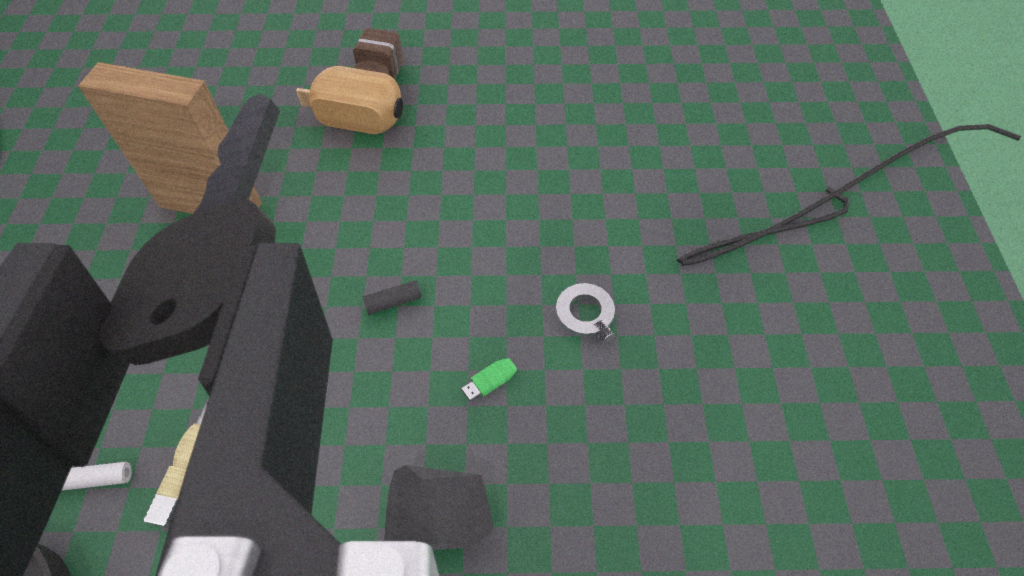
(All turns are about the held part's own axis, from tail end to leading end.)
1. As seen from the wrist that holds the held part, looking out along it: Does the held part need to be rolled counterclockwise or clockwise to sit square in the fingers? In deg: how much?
clockwise, 23 degrees
